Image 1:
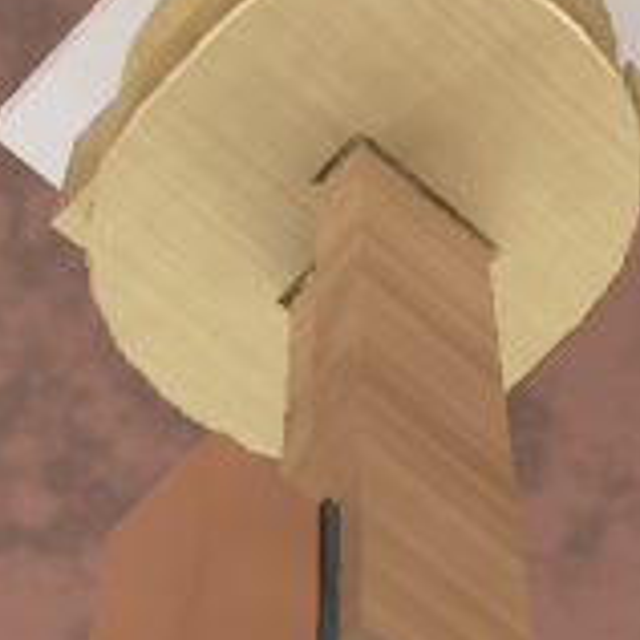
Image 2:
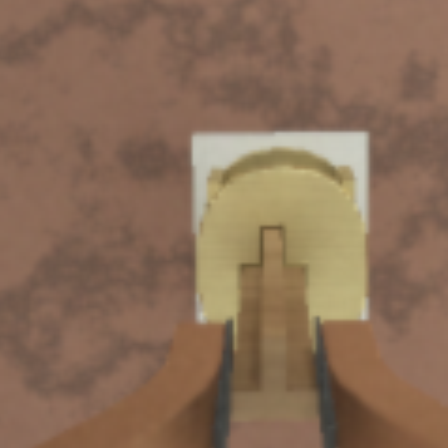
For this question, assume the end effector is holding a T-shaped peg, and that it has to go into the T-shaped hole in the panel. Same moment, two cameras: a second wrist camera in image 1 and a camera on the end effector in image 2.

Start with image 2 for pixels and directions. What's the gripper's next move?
It's lined up and straight, so push it straight in.
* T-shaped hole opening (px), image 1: (366, 256)
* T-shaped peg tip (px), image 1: (366, 257)
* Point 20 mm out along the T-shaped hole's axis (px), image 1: (367, 380)
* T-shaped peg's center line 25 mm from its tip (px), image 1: (367, 416)
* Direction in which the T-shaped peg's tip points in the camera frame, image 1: [-0.02, -0.38, 0.92]
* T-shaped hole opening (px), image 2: (272, 258)
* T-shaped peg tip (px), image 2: (272, 258)
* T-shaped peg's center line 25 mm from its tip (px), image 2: (273, 295)
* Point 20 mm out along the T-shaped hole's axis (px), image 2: (273, 287)
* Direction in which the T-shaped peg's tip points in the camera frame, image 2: [-0.03, -0.18, 0.98]
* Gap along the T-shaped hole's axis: 0.2 mm
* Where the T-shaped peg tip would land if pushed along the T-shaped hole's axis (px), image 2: (272, 258)
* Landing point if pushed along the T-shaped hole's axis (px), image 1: (366, 256)

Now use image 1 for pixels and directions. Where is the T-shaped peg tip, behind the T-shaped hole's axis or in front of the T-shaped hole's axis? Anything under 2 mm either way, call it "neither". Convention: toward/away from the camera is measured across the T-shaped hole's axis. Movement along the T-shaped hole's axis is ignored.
neither
